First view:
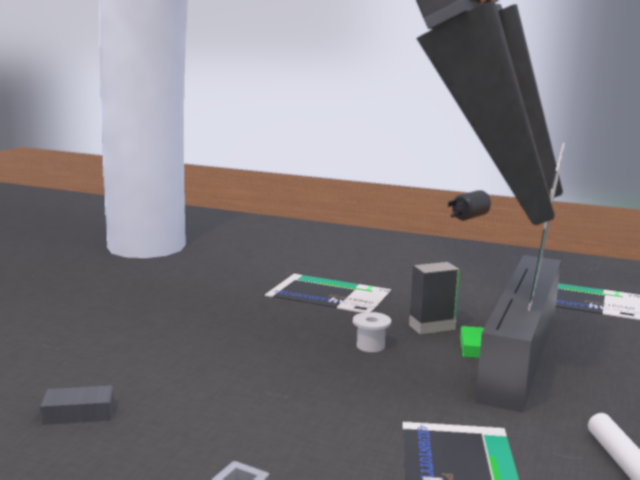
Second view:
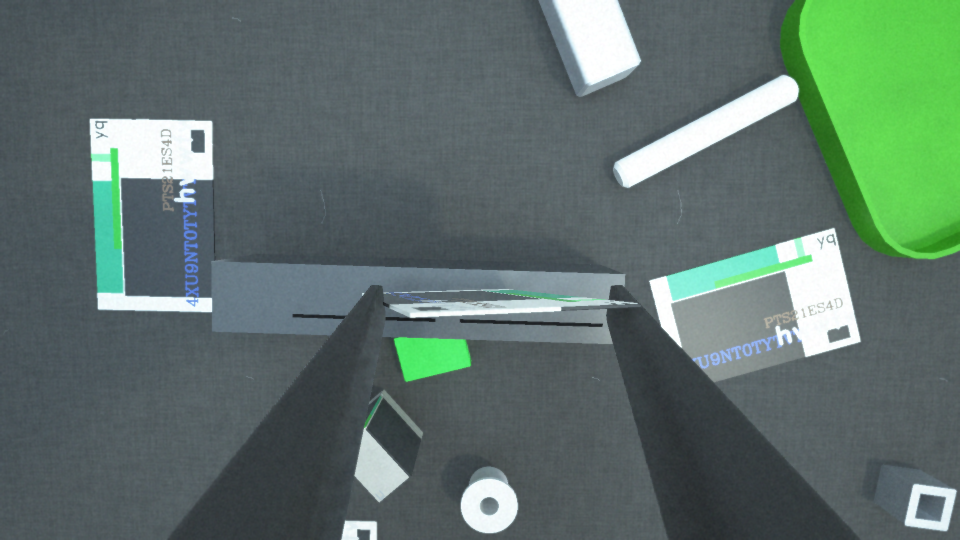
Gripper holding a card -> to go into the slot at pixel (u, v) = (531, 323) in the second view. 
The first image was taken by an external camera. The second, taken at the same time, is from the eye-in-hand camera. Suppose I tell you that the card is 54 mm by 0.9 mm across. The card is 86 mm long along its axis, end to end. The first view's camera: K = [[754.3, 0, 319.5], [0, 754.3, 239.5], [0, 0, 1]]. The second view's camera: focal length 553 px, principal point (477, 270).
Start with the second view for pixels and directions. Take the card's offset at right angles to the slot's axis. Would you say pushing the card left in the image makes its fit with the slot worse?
Yes

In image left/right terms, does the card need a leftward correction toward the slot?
No

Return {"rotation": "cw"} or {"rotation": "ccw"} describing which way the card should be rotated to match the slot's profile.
{"rotation": "cw"}

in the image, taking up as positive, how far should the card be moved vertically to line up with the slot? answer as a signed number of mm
-13.0 mm

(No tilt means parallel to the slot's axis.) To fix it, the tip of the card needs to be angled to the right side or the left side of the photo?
It needs to be angled to the right side.

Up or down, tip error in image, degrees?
Down 5°
